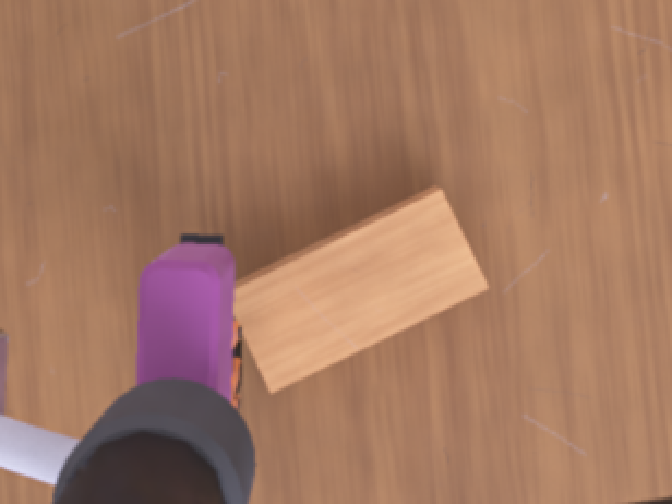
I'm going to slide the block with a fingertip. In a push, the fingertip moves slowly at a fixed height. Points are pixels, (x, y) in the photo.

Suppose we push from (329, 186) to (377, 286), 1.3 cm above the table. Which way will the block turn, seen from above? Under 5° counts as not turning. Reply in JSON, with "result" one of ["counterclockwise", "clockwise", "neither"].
{"result": "clockwise"}
